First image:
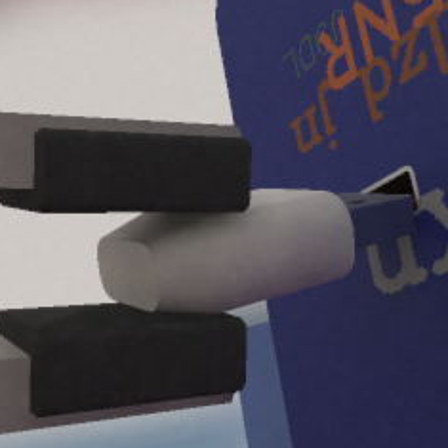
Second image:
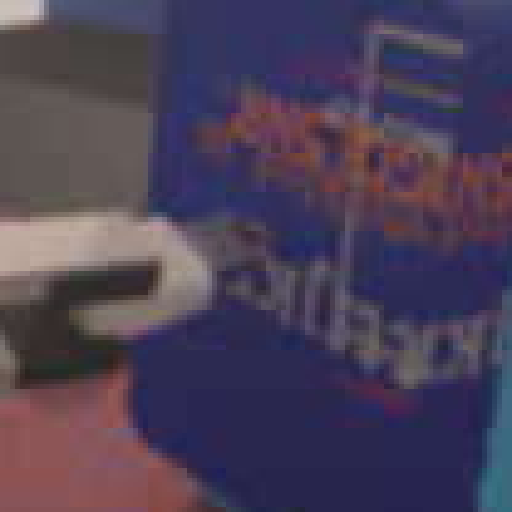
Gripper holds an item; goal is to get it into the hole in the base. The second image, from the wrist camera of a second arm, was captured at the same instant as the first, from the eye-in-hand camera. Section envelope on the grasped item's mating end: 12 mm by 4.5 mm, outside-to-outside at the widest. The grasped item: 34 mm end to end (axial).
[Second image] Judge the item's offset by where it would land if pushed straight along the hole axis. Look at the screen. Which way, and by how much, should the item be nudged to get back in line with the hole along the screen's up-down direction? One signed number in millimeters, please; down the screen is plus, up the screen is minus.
-0.8 mm
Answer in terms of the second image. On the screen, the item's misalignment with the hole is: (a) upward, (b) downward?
(b) downward
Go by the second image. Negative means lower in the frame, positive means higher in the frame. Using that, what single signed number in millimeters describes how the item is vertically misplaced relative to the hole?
-0.8 mm
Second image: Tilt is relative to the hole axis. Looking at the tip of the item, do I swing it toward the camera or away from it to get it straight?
Away
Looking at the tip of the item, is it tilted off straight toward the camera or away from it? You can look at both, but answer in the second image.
Toward
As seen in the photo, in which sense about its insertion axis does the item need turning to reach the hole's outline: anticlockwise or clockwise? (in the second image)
anticlockwise
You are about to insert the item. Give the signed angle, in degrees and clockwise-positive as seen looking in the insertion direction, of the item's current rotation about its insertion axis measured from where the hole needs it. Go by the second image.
+22°
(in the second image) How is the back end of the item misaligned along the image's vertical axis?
Tilted down
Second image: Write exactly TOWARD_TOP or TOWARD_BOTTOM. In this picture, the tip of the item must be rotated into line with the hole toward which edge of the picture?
TOWARD_BOTTOM
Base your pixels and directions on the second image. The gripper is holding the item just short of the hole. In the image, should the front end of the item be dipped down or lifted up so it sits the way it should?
down
